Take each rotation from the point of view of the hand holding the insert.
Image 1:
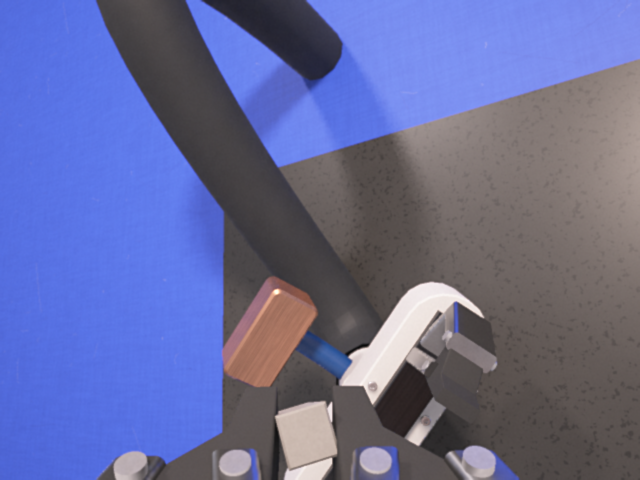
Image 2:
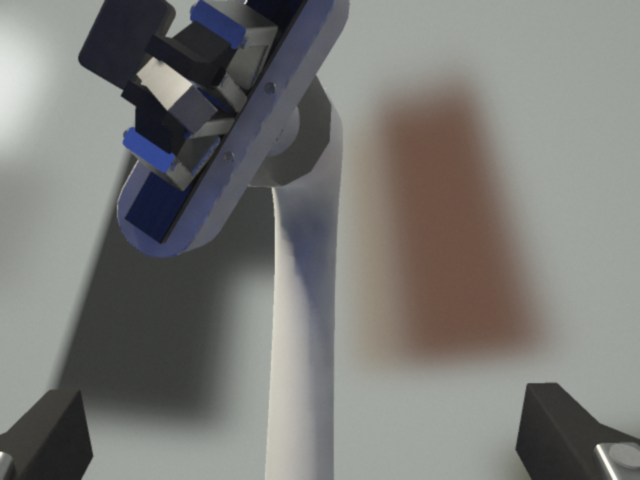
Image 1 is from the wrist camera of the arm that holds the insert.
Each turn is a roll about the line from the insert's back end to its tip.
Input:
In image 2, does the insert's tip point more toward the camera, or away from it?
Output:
Toward

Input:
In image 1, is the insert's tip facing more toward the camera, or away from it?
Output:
Away

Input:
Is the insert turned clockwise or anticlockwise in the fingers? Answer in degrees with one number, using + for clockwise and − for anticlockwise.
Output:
-15
